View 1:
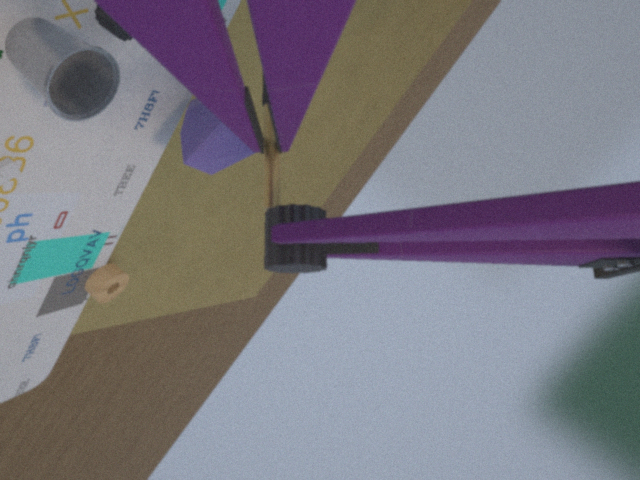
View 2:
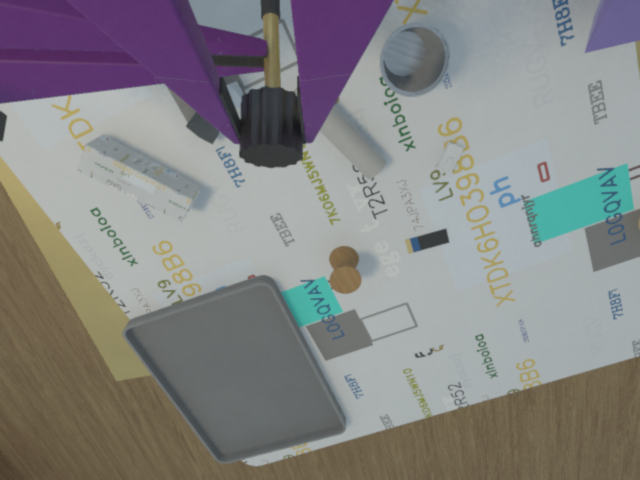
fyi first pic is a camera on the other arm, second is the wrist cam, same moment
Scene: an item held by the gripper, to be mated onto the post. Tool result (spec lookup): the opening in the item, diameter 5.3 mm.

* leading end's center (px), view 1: (295, 212)
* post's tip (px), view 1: (271, 209)
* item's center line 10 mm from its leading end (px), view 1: (295, 246)
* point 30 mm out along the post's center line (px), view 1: (271, 313)
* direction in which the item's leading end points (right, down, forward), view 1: [-0.01, -0.98, 0.21]
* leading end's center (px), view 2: (272, 102)
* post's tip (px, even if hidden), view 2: (273, 110)
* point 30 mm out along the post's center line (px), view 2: (276, 205)
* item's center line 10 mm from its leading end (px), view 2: (271, 135)
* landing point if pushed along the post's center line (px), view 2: (271, 98)
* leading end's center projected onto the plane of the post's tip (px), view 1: (295, 208)
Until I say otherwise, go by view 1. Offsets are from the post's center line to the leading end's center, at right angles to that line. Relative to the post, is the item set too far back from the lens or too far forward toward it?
Too far forward toward the lens, 0.8 mm.
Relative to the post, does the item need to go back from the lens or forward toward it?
Back from the lens, 0.8 mm.
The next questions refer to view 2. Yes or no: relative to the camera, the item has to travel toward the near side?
No
